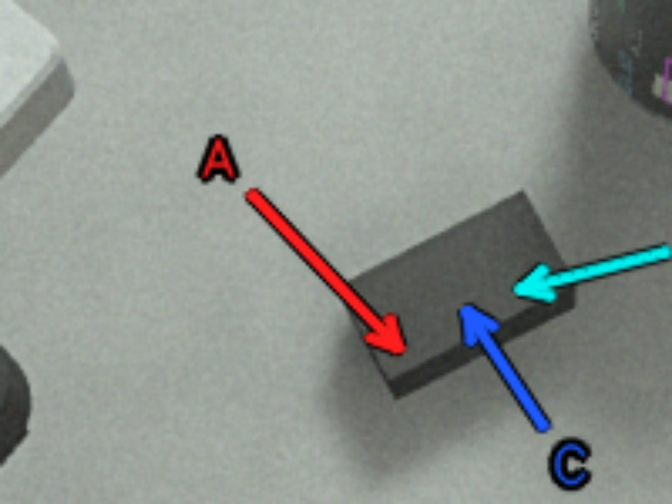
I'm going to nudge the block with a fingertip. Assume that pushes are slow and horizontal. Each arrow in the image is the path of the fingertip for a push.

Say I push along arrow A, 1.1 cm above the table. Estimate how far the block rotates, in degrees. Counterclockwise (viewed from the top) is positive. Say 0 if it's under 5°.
41
